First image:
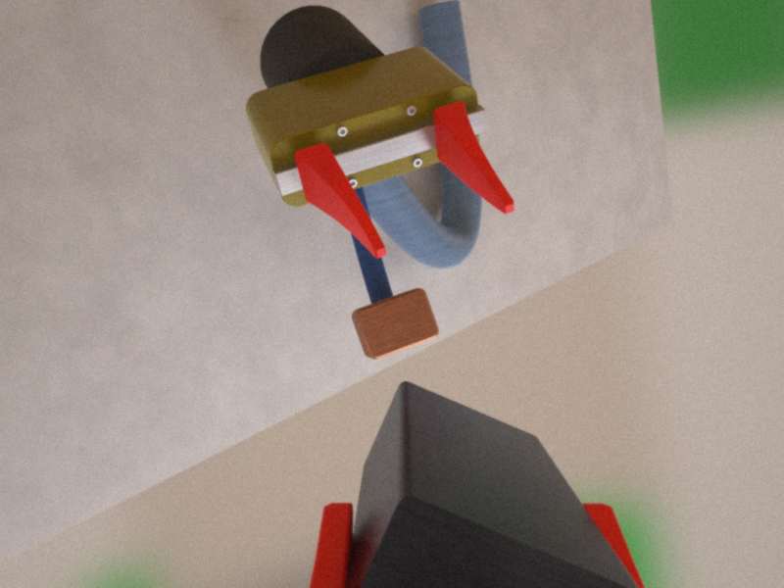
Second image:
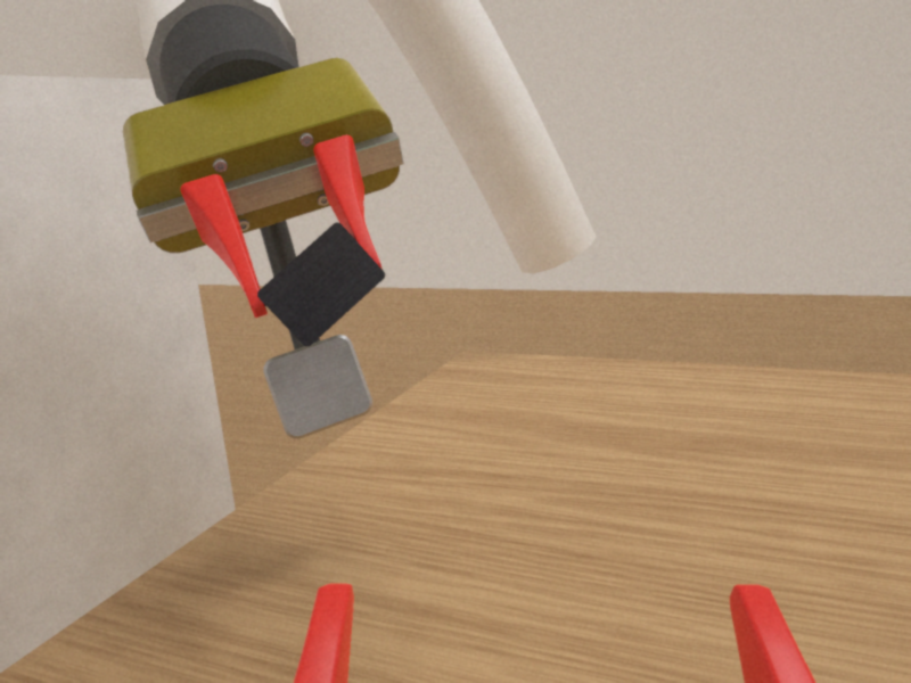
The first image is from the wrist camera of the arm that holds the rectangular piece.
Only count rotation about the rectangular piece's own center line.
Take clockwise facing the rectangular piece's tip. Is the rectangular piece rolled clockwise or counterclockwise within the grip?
Counterclockwise

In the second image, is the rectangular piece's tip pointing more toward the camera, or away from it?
Toward

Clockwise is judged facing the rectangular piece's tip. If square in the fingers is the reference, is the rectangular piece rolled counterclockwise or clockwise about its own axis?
Counterclockwise

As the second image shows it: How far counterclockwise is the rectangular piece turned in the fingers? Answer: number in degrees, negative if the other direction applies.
23
